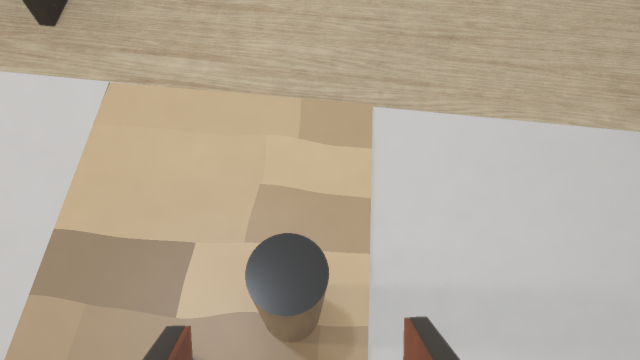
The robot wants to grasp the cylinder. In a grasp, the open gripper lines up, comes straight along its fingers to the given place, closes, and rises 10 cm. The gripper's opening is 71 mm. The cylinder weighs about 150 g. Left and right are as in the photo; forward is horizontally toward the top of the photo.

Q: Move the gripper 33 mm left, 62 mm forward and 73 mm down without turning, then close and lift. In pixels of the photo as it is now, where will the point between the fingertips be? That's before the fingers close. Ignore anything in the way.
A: (243, 243)

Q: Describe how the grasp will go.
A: A finger hits the cylinder on the way in.

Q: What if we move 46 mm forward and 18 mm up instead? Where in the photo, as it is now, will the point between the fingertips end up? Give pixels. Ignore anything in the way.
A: (302, 205)

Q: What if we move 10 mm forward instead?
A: (300, 320)
